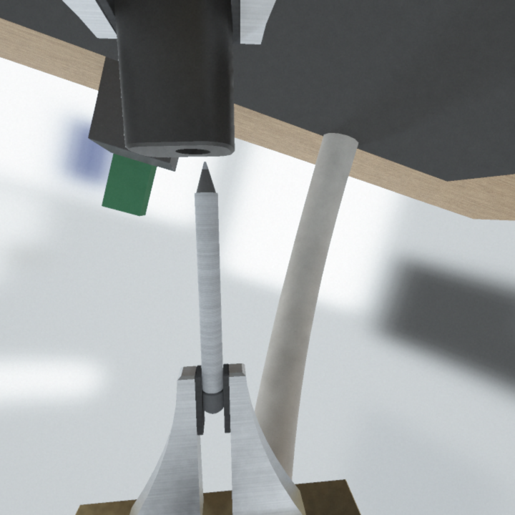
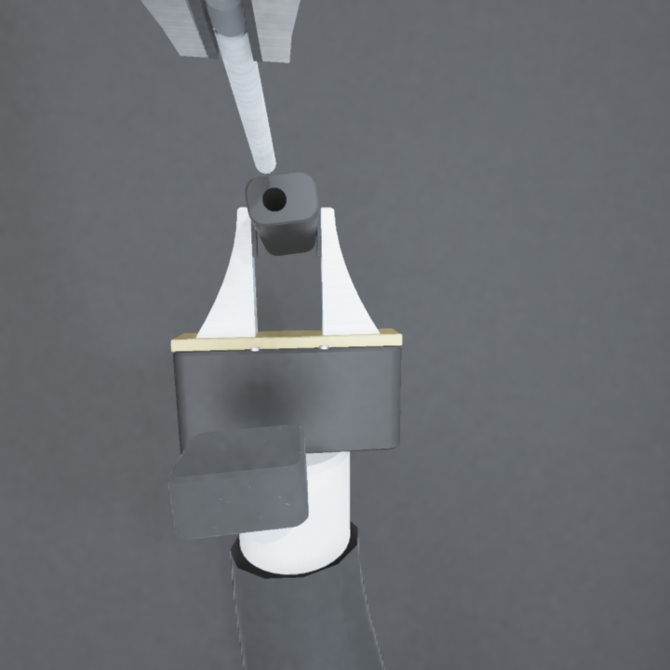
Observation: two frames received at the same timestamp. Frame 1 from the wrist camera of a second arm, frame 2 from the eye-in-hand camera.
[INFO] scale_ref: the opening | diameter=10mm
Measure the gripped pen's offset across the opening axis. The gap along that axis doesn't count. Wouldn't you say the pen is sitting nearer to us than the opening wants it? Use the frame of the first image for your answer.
No
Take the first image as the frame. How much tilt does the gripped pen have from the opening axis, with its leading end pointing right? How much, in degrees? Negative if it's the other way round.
0
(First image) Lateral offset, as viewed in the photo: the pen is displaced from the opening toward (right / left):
Right
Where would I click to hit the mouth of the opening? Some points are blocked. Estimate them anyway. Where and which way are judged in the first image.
(193, 151)
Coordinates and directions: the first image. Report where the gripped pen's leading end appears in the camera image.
(205, 161)
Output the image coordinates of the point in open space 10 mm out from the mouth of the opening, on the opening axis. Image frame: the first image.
(194, 187)
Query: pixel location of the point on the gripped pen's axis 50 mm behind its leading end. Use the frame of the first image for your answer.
(210, 310)
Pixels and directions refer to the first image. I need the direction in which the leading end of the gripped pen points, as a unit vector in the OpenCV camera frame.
[-0.01, -0.98, -0.17]
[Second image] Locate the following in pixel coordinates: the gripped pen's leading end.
(268, 173)
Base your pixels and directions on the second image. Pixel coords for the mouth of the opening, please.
(274, 199)
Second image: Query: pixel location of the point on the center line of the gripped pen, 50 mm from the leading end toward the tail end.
(250, 103)
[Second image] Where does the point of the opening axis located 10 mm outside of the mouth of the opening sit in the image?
(272, 191)
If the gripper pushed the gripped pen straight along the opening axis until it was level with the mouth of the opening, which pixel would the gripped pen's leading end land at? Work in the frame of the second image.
(268, 174)
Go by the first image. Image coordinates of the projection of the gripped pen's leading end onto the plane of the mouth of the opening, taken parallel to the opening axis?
(204, 157)
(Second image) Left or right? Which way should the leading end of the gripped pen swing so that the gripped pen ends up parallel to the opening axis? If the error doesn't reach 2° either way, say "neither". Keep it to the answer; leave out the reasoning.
neither
